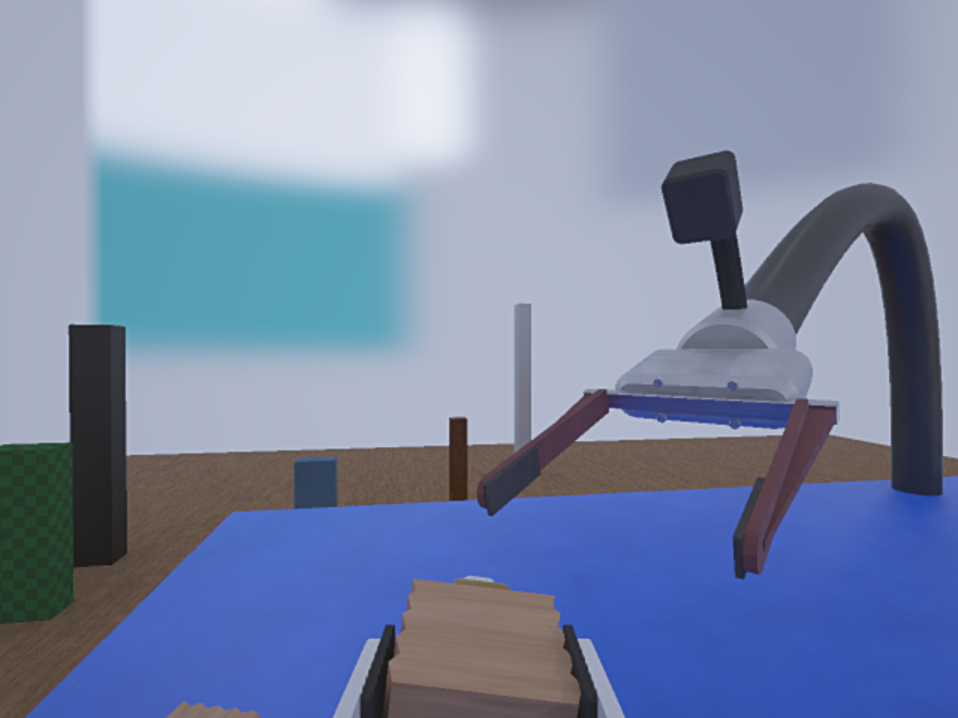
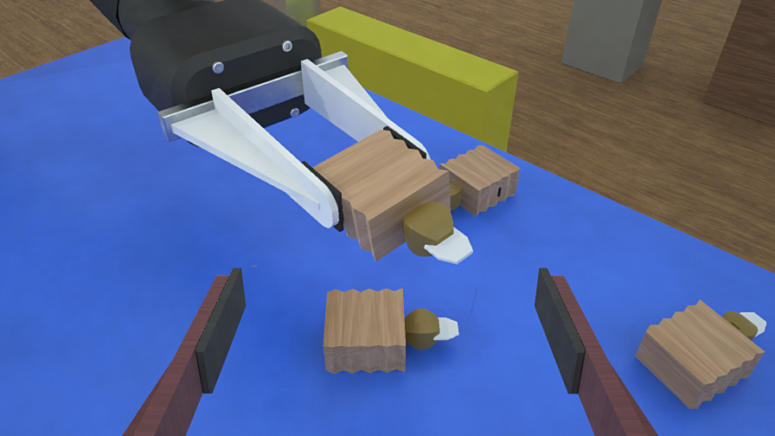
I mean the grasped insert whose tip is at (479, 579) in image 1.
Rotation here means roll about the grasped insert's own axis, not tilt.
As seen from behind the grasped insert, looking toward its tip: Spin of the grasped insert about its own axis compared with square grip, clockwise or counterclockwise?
clockwise
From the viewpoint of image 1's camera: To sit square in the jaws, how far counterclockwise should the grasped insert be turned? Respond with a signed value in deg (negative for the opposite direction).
+7
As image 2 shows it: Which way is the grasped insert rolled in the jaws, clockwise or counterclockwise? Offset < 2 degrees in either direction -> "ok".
counterclockwise
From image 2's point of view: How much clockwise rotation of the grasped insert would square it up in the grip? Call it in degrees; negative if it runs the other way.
+7
